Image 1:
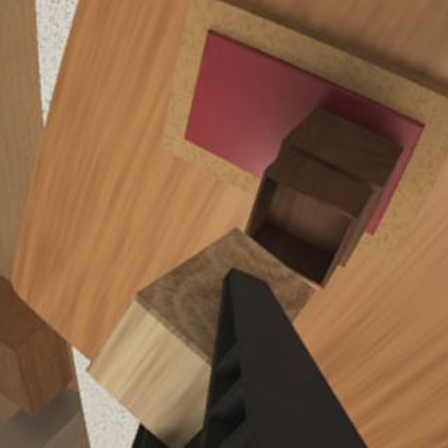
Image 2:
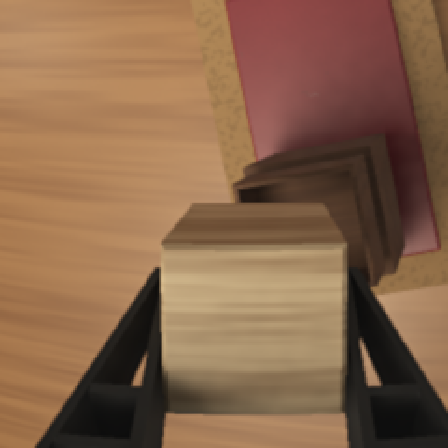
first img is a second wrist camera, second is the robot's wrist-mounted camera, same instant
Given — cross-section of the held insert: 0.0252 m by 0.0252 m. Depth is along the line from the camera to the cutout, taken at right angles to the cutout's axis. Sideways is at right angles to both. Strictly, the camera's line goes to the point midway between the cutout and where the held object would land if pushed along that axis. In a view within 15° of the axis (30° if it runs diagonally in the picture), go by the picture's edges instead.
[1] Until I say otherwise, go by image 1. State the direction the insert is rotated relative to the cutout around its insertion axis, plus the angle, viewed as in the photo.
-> clockwise, 10.8°
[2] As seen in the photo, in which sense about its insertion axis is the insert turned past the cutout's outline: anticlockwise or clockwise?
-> clockwise
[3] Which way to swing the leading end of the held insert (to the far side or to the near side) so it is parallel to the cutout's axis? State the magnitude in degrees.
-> near side, 15.5 deg
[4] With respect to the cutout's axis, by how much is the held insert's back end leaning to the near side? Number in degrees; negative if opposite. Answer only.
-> +15.5
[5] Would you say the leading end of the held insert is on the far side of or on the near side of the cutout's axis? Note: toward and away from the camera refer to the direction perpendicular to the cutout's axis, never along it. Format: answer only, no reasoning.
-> far side
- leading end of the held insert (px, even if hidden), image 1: (250, 292)
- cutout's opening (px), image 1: (294, 232)
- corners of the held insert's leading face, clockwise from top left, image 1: (238, 229), (313, 289), (261, 350), (193, 293)
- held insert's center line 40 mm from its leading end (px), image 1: (171, 365)
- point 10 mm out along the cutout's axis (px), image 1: (280, 251)
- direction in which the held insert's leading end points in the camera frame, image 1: [0.44, -0.09, 0.89]
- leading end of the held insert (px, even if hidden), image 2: (258, 266)
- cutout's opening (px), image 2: (303, 236)
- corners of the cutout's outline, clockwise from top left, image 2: (237, 188), (349, 169), (371, 282), (259, 297)
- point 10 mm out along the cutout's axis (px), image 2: (293, 246)
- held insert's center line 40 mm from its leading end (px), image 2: (254, 321)
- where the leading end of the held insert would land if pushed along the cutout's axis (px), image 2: (289, 236)
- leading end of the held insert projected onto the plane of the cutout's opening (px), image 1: (290, 240)
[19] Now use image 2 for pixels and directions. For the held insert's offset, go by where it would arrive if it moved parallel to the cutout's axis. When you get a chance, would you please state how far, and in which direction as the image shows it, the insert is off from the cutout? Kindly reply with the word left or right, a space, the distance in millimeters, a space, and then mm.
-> left 3.2 mm
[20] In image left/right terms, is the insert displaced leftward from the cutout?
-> Yes
